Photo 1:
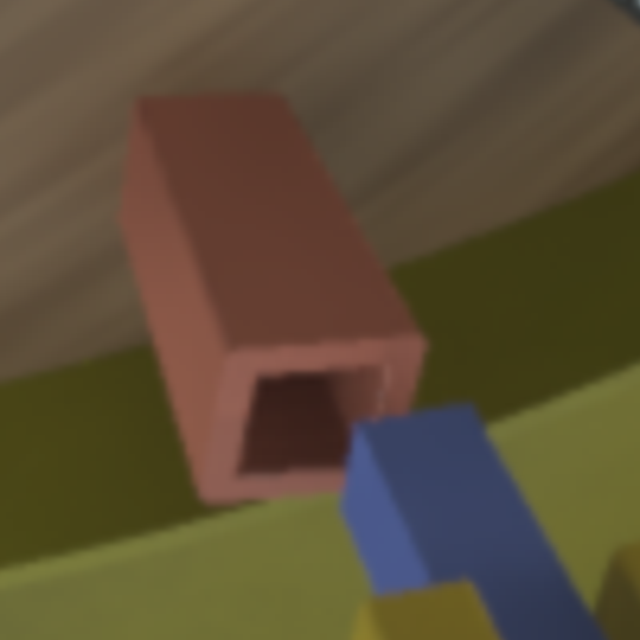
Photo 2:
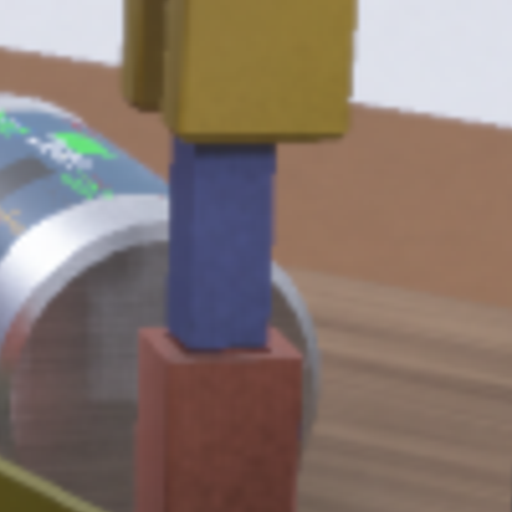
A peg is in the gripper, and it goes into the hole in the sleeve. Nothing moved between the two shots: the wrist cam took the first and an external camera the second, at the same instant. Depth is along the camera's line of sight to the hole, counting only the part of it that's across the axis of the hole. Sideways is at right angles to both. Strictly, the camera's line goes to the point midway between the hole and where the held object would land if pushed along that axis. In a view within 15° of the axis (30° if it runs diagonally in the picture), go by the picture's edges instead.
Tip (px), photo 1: (403, 454)
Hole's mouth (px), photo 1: (312, 422)
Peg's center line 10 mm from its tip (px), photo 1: (443, 535)
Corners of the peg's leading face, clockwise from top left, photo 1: (355, 418), (468, 401), (449, 486), (338, 504)
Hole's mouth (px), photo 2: (220, 342)
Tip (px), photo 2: (217, 339)
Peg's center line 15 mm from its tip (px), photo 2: (221, 204)
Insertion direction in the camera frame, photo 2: [-0.01, 0.90, 0.43]
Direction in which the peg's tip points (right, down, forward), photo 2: [-0.01, 0.90, 0.44]
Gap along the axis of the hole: 2.3 mm
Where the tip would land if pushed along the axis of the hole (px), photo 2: (216, 359)
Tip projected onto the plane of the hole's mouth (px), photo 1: (395, 436)
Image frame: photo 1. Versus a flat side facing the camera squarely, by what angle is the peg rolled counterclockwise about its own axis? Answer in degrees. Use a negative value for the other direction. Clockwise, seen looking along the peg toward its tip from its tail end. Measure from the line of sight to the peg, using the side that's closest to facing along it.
-27
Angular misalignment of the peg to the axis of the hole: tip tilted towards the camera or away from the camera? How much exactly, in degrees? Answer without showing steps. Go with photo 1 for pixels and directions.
1° towards
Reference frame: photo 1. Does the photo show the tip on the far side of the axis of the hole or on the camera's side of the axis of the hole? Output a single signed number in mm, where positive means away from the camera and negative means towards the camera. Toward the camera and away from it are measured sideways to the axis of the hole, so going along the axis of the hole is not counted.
5.4
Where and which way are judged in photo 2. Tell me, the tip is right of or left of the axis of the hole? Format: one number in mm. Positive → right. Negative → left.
-0.4
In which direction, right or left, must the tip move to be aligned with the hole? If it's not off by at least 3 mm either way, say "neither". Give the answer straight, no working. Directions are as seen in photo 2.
neither
